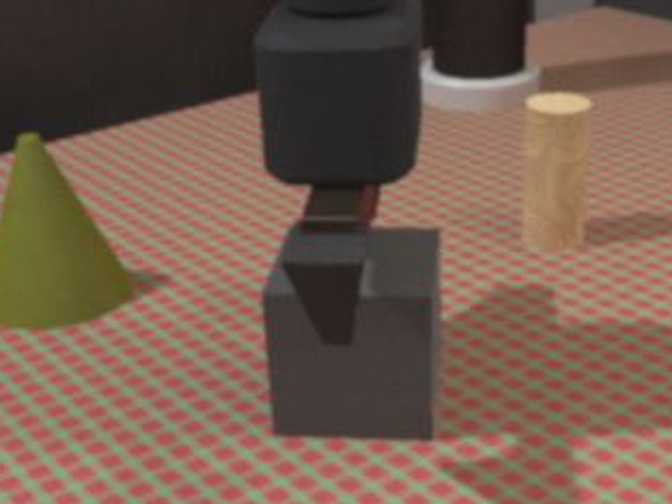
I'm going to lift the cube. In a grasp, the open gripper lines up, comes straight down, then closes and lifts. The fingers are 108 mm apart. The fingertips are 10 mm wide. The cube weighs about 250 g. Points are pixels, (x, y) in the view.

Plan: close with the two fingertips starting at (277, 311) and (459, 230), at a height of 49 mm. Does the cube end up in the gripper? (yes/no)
no
